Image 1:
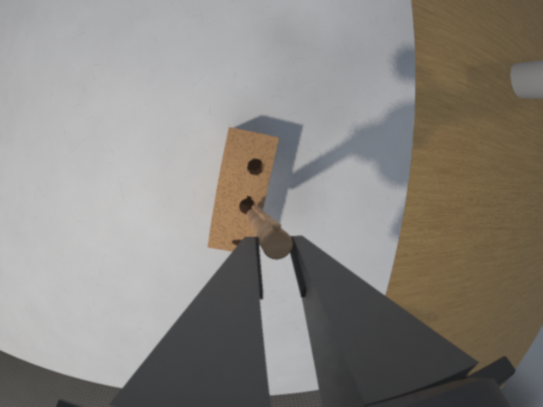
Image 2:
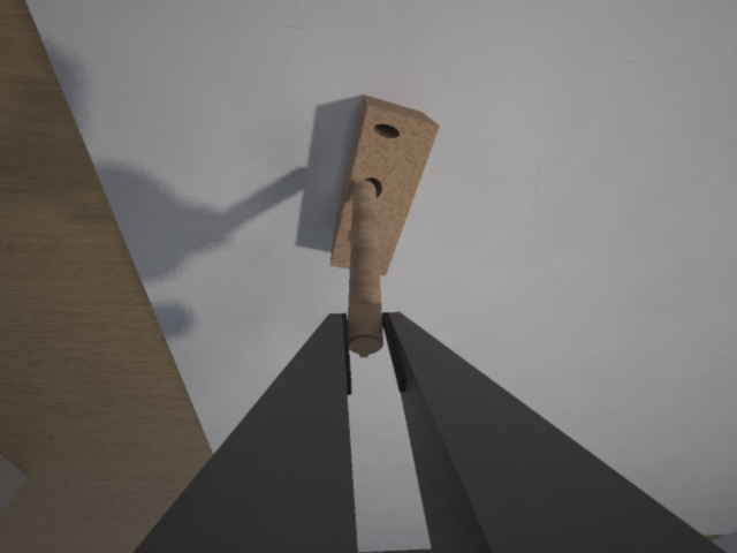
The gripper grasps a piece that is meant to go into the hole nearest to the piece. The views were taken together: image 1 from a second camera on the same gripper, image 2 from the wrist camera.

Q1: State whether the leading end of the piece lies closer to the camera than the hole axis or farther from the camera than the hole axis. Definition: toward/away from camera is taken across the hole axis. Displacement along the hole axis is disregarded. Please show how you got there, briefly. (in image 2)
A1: Image 2: tip at [364, 190], hole at [371, 188]
Image 1: tip at [254, 216], hole at [247, 206]
Let g be the gap along the axis, d the offset away from image 2's camera, and s the offset to the right in image 2
s ≈ -3.6 mm
In image 2 it looks 0.1 mm out along the axis: 0.35 g + 0.94 d + 0.03 s = 0.1
In image 1 it looks 7.7 mm out along the axis: 0.27 g - 0.96 d + 0.09 s = 7.7
Solving: g = 13.1 mm, d = -4.7 mm
Answer: Closer

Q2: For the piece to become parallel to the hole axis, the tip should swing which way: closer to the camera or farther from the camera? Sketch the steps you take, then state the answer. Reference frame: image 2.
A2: If it were straight, the piece would be seen about 20° from end-on
It's seen about 31° from end-on
Its tail end leans 31 - 20 = 11° farther from the camera, so its tip points closer to the camera
Answer: Farther

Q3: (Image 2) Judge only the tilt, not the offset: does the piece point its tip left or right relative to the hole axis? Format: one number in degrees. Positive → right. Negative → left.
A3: +4

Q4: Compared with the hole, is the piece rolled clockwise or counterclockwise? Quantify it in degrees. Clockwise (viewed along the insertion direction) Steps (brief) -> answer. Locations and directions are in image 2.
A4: Across its tip, its midline runs from [354, 190] to [374, 190]
Matched to the hole, that would run from [354, 188] to [373, 192]
So it's rolled about 12° counterclockwise
Answer: 12° counterclockwise

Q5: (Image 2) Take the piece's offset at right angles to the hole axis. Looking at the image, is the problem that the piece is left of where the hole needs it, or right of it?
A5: It's left of it.

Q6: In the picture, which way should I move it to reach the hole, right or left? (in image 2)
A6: right
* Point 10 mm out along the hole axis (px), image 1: [247, 210]
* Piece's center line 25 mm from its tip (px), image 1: [258, 221]
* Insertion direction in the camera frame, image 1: [-0.14, -0.27, 0.95]
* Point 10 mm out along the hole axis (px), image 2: [372, 195]
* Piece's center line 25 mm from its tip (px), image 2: [364, 219]
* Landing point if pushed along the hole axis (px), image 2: [363, 181]
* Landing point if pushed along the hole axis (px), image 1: [253, 211]

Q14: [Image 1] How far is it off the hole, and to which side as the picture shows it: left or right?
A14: 3.8 mm to the right

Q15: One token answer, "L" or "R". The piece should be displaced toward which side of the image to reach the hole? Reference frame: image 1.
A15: L

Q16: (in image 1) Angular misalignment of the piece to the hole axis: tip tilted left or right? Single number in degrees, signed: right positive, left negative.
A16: -4

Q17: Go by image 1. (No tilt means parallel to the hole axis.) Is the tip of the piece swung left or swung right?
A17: It's swung left.
